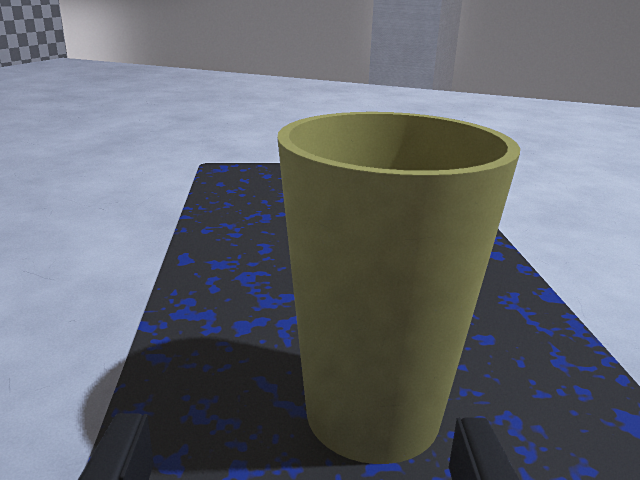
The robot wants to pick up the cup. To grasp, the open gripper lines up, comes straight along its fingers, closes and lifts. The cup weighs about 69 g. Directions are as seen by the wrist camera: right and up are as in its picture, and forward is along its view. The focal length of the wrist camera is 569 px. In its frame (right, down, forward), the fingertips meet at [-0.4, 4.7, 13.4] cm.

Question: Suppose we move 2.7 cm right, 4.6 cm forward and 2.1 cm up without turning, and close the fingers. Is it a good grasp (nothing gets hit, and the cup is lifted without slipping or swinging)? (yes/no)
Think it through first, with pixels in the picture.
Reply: Open fingertips: [278, 321] and [502, 325]
Their height above the table: 5.3 cm
Way in: clear.
The fingers overlap it by 1.3 cm from their tips.
They meet a corner or a slope.
That's too steep for friction to hold.
Answer: no
